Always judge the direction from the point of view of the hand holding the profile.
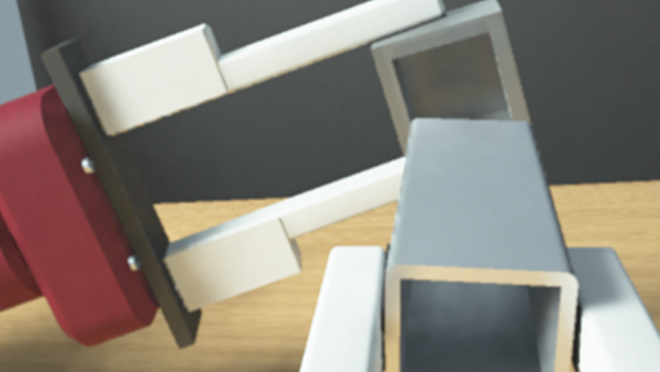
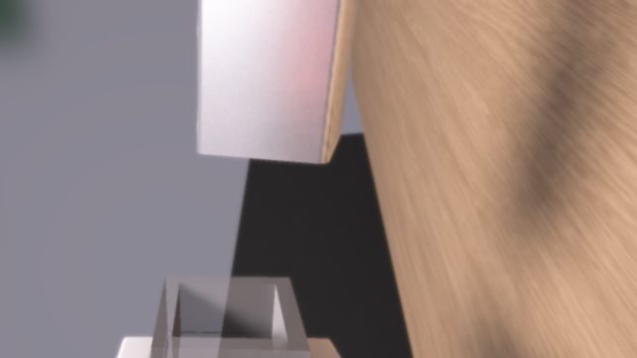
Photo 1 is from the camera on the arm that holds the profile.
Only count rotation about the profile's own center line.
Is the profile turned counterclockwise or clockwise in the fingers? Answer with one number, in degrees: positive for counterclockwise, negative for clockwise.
-2
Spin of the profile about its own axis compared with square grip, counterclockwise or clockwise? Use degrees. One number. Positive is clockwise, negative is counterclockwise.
2
